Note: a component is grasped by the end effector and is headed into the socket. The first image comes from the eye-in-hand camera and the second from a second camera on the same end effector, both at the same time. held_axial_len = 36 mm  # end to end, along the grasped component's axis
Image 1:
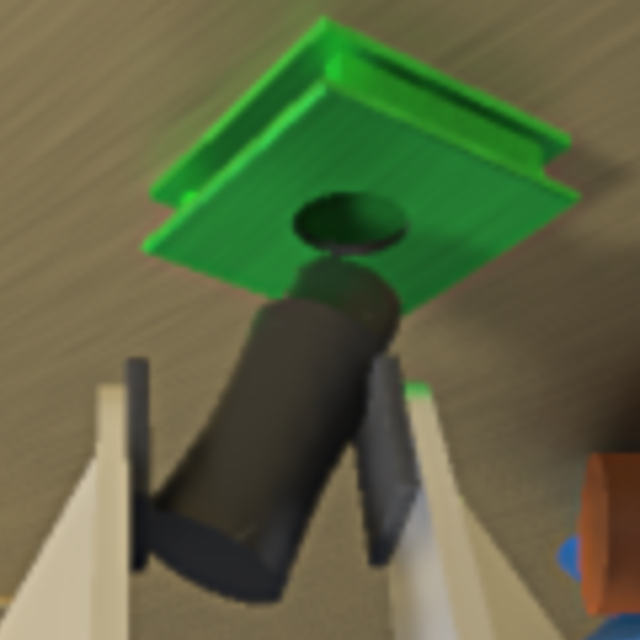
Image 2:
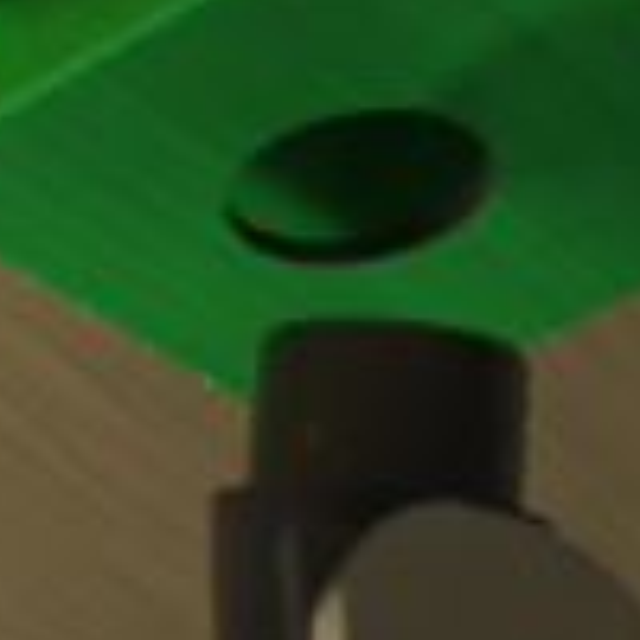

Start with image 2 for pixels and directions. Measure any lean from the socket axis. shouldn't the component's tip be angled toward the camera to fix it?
no
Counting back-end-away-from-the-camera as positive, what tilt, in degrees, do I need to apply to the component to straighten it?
-17 degrees
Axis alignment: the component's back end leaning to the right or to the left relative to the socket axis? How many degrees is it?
16 deg left
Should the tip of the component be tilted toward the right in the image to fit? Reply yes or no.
no
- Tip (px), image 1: [350, 295]
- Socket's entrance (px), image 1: [350, 225]
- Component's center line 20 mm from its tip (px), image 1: [277, 433]
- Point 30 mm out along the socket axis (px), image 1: [346, 459]
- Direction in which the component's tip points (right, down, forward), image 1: [0.49, -0.65, 0.58]
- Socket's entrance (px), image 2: [359, 190]
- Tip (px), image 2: [393, 348]
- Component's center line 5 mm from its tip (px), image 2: [386, 448]
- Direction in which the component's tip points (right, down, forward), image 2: [0.11, -0.95, 0.30]
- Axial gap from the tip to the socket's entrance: 9.6 mm
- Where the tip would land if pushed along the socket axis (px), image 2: [359, 189]
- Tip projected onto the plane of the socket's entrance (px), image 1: [351, 225]
